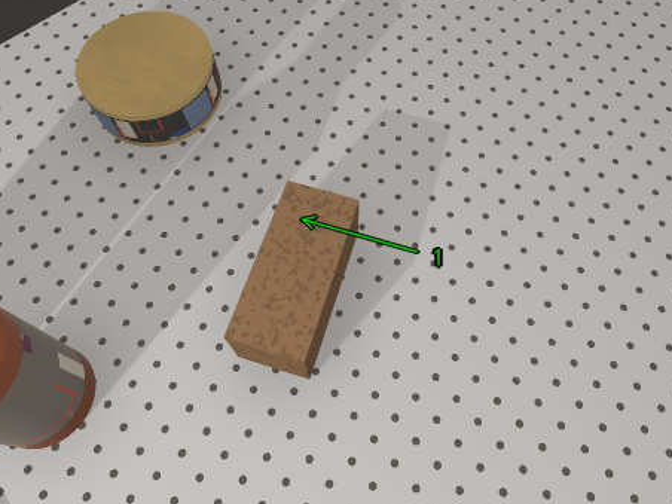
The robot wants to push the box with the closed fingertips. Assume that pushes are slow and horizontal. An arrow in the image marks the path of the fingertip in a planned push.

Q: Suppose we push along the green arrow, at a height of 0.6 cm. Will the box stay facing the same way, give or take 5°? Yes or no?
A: No
